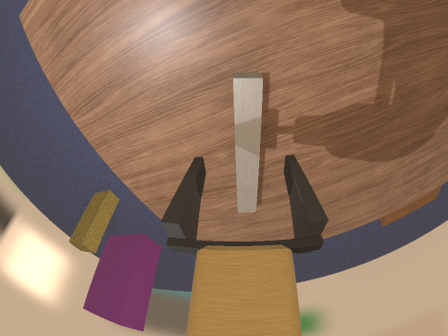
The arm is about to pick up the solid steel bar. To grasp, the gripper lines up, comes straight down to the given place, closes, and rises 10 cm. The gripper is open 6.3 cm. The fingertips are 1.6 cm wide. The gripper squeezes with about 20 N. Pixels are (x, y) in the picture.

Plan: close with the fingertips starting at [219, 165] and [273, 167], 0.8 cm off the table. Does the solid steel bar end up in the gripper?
Yes.
